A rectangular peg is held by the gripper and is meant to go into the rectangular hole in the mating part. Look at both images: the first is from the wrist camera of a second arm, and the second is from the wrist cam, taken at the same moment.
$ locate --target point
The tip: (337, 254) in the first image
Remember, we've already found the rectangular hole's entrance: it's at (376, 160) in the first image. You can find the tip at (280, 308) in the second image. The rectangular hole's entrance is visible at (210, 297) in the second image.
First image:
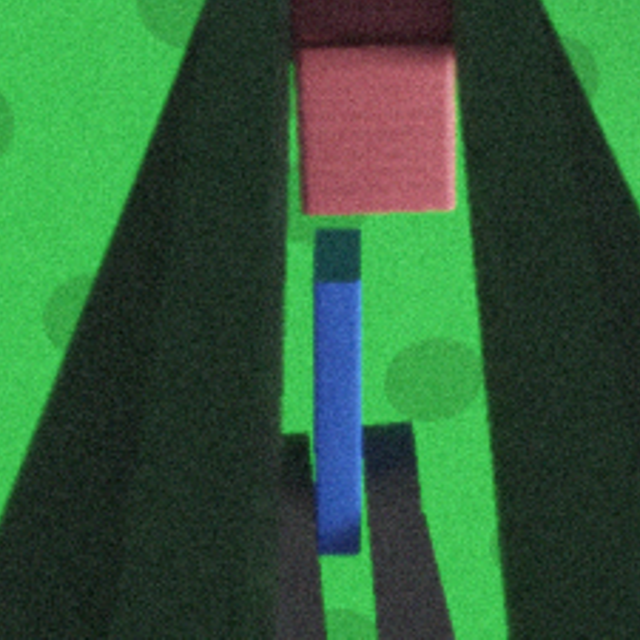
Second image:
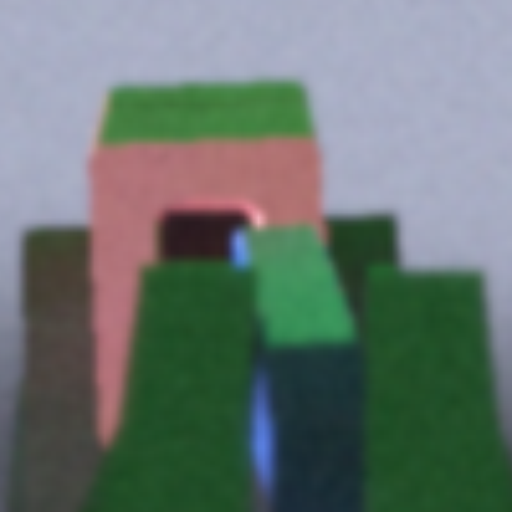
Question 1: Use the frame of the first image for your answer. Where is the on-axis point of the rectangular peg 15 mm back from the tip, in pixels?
(337, 412)
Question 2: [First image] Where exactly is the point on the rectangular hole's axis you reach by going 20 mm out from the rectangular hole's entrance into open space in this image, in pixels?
(383, 379)
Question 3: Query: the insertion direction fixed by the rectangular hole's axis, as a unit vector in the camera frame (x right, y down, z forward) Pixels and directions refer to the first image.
[-0.02, -0.93, -0.37]
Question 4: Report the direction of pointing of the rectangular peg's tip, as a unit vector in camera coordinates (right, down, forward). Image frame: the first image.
[0.01, -0.93, -0.37]
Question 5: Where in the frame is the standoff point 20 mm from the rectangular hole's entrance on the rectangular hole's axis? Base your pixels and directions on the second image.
(209, 386)
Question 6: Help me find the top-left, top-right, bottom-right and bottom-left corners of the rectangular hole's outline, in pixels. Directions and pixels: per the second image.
(157, 210), (256, 206), (263, 383), (165, 387)
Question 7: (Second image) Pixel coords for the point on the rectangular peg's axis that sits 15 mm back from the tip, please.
(300, 378)
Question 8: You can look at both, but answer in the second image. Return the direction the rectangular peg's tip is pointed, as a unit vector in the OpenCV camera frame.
[-0.11, -0.18, 0.98]
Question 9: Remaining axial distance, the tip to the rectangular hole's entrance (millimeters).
8.9 mm
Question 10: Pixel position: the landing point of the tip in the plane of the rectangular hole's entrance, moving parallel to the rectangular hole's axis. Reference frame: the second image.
(277, 272)
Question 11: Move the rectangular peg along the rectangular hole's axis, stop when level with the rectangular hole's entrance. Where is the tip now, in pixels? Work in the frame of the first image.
(333, 154)
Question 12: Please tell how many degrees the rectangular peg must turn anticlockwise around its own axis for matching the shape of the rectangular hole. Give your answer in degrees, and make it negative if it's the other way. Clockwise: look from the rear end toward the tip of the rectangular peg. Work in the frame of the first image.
-1
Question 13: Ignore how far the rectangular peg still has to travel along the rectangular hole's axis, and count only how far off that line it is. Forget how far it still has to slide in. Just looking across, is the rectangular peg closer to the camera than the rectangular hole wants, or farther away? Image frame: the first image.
farther away
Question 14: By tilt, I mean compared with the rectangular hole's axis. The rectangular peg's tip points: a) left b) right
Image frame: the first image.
b
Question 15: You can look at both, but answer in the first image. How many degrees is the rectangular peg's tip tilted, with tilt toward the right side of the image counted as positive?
2°
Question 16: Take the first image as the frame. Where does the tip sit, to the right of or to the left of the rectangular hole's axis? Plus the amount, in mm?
3.3 mm left
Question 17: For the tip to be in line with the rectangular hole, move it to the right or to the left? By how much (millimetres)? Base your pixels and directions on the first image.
3.3 mm right
